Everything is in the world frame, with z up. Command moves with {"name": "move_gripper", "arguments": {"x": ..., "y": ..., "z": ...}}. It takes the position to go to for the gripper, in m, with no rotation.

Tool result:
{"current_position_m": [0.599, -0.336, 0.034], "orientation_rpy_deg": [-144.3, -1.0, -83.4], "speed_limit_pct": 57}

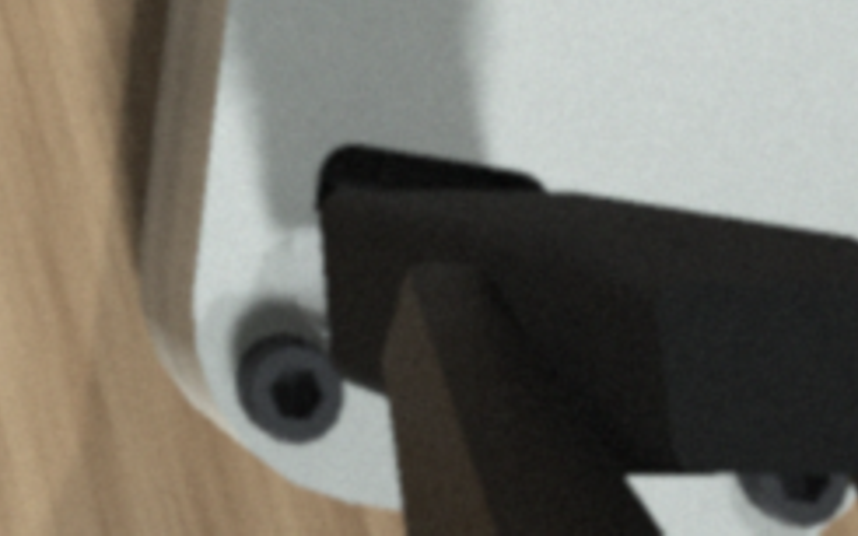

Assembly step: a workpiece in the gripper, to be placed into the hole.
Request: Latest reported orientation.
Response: [-144.3, -1.0, -83.4]
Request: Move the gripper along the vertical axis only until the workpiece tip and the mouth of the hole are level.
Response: {"name": "move_gripper", "arguments": {"x": 0.599, "y": -0.336, "z": 0.031}}
